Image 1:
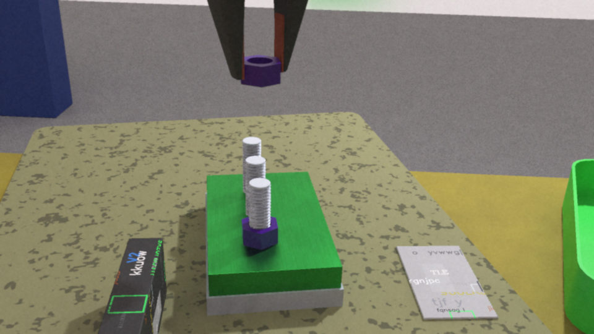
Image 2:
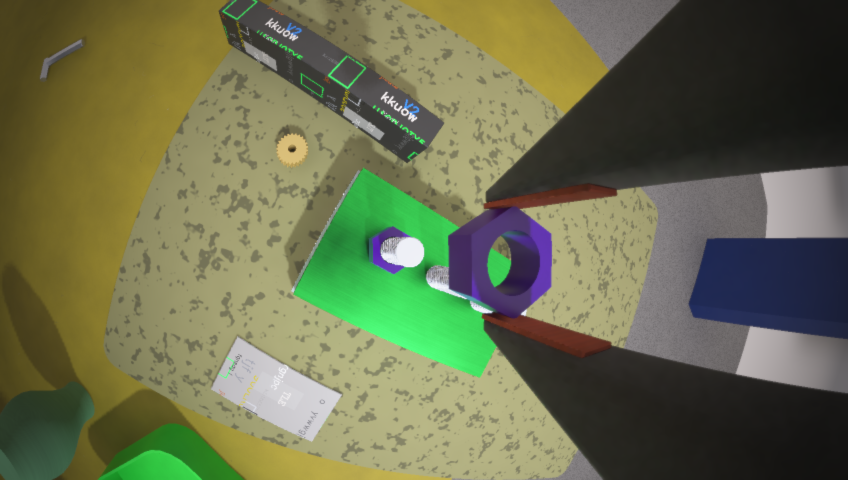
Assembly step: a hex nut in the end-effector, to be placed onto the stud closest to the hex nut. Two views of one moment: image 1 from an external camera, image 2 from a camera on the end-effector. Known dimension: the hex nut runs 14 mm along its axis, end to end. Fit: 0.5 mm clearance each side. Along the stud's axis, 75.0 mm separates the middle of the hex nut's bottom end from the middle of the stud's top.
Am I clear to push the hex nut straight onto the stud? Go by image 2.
Yes. It's lined up and straight, so push it straight on.

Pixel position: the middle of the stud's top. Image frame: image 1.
(259, 182)

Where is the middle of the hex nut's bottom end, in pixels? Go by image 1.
(259, 80)

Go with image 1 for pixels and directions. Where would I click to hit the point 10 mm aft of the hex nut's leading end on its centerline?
(259, 66)

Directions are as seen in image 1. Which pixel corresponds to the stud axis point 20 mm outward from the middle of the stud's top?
(259, 156)

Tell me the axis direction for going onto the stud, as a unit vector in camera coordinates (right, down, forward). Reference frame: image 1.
[-0.03, 0.90, 0.43]

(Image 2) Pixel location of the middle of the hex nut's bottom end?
(487, 260)

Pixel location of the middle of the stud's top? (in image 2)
(410, 252)

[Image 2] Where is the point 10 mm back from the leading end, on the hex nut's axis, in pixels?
(507, 262)

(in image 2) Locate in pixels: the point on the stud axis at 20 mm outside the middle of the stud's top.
(423, 253)

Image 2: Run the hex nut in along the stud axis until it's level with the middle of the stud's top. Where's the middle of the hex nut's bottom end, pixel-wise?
(409, 251)

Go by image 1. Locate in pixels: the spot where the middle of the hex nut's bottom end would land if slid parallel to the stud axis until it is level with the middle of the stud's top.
(259, 182)
